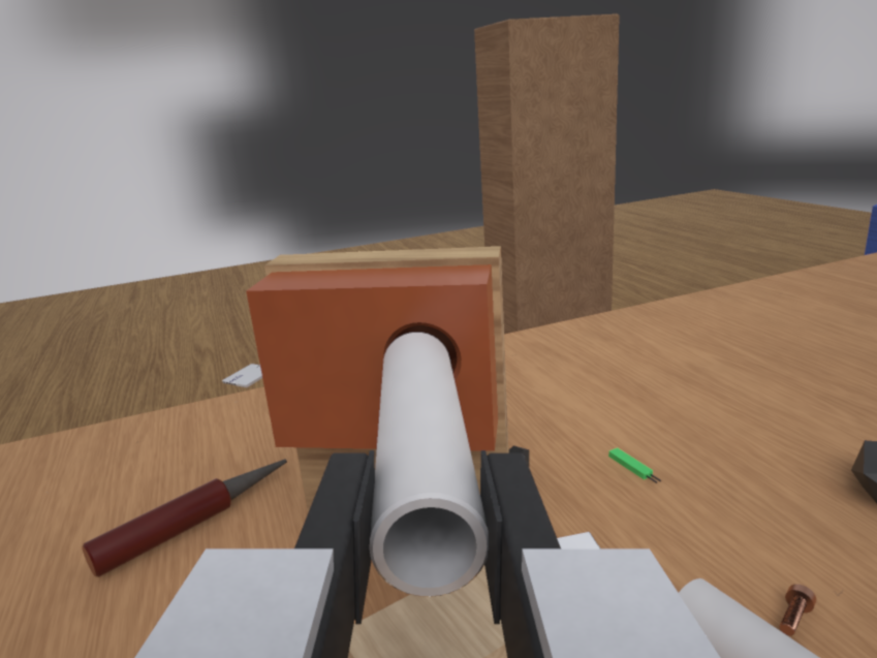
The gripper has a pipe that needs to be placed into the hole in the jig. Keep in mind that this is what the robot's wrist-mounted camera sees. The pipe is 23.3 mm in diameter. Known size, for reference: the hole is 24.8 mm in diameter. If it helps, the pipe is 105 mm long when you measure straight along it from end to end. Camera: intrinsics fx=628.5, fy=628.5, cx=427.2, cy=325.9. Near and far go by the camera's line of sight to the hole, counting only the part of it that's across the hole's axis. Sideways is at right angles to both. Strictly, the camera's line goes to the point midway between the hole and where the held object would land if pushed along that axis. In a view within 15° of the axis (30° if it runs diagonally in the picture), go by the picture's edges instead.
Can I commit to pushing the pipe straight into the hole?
Not yet. Tilt the pipe's back end 9° left and 9° to the far side, pivoting on its tip. Shift the pipe 1.2 mm right and 0.6 mm to the near side. Then guide it straight in.
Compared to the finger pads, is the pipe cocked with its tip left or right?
Left
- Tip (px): (416, 364)
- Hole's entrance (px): (422, 359)
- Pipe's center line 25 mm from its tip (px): (418, 390)
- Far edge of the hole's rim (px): (410, 387)
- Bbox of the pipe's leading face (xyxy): [383, 332, 449, 394]
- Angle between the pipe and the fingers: 6°
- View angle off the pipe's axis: 20°
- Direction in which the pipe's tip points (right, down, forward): [-0.04, -0.28, 0.96]
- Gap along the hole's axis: 3.9 mm
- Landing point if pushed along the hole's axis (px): (418, 359)
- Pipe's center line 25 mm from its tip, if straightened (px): (402, 396)
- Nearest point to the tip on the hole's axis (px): (420, 363)
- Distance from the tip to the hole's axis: 1.3 mm
